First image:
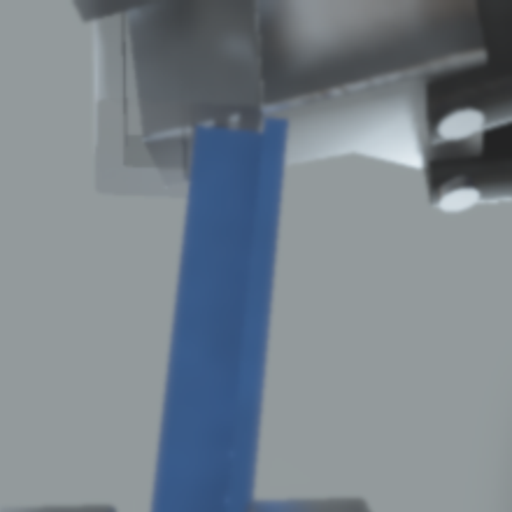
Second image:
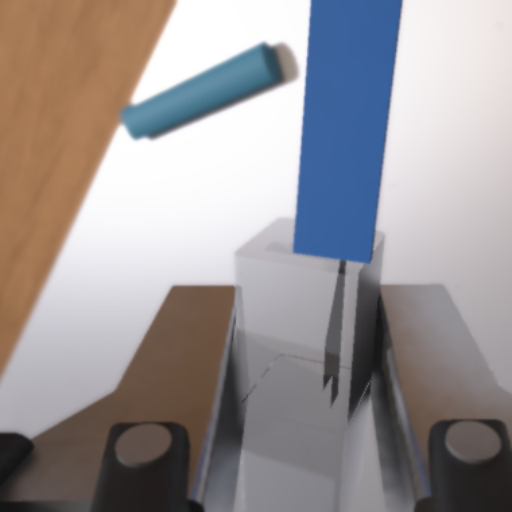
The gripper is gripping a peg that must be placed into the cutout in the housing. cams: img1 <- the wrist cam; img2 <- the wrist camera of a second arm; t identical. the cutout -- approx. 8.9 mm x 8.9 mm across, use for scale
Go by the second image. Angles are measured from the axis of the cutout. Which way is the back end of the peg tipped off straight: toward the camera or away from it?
The back end is tipped away from the camera.

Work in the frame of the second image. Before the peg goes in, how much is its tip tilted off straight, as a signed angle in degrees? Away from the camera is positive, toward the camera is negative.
-7°

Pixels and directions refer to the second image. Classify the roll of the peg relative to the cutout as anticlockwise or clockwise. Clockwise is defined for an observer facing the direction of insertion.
anticlockwise

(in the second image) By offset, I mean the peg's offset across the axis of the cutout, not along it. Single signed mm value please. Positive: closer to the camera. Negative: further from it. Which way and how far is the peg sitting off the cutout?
6
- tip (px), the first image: (240, 143)
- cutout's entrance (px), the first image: (174, 153)
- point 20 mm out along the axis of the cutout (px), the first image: (181, 356)
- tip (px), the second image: (338, 249)
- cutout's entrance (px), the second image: (313, 242)
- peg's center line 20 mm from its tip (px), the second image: (358, 40)
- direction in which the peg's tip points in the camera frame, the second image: [-0.08, 0.92, 0.37]
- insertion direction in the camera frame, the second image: [-0.04, 0.87, 0.49]
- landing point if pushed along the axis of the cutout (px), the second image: (337, 265)
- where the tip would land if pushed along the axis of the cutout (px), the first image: (239, 124)

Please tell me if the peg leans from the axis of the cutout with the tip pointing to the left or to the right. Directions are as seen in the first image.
right

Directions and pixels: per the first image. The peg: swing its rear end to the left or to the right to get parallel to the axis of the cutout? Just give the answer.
right
